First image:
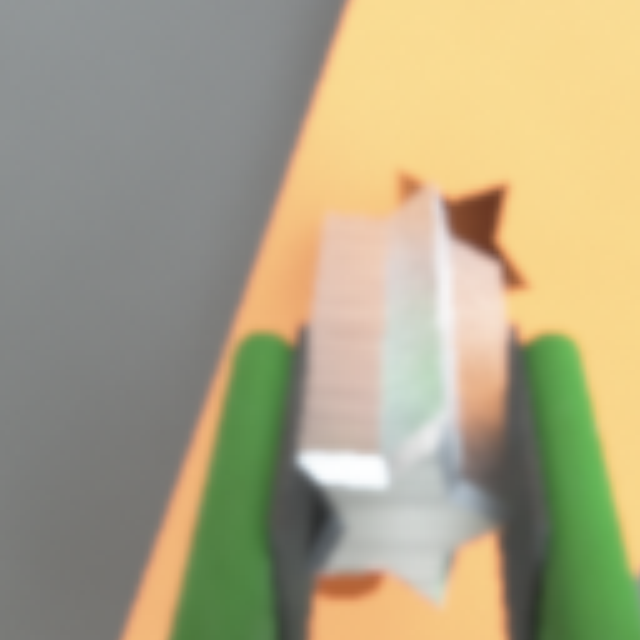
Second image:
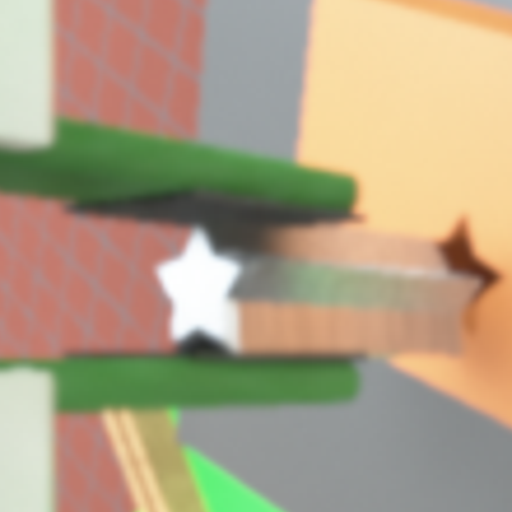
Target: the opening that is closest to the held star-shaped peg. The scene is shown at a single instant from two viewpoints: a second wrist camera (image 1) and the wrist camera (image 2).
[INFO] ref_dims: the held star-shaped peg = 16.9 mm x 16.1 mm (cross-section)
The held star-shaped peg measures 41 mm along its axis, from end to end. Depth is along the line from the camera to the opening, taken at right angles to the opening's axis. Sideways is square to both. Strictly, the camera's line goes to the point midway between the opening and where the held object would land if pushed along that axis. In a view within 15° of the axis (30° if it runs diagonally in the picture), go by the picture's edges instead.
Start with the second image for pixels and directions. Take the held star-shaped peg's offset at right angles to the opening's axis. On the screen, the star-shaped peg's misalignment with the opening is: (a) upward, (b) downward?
(b) downward

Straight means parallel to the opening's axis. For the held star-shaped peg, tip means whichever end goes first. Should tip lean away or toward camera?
toward

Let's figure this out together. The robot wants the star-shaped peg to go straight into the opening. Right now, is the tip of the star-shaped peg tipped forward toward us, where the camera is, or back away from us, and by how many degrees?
Back away from us, 8 degrees.

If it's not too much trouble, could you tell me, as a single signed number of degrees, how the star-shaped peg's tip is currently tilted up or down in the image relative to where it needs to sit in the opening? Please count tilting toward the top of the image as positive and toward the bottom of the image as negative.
-10°

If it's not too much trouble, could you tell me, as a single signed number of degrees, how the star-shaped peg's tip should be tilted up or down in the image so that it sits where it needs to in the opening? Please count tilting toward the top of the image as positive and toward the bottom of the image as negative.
+10°

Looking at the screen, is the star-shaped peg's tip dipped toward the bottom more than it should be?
Yes

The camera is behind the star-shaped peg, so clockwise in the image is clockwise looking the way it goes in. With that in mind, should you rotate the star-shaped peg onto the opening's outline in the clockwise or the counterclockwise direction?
Rotate it in the clockwise direction.

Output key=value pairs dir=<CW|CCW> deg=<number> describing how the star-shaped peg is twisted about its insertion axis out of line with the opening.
dir=CCW deg=21

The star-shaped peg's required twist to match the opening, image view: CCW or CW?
CW
